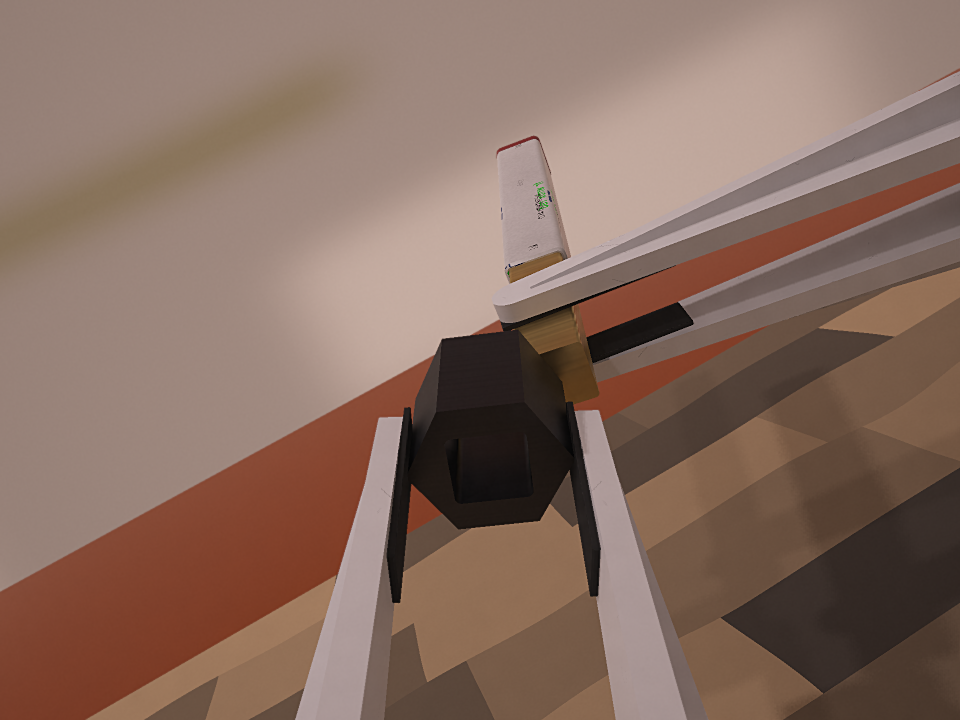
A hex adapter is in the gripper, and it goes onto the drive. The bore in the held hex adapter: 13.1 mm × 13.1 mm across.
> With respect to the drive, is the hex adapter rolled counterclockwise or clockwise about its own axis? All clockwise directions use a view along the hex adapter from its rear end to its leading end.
Clockwise
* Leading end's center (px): [488, 389]
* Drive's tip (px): [558, 379]
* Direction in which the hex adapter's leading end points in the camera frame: [0.00, -0.50, 0.87]
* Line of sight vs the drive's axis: 31.5 degrees
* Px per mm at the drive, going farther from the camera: 4.6
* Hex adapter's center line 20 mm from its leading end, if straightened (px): [489, 452]
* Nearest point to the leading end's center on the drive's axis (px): [558, 381]
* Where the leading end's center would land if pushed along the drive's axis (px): [488, 387]
